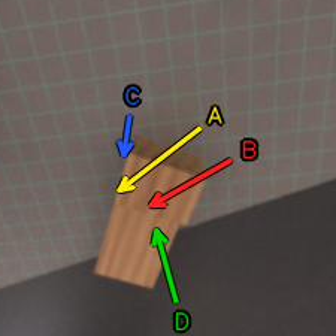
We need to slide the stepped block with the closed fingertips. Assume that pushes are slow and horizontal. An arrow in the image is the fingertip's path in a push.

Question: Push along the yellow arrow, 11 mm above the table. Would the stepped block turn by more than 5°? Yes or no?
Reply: Yes
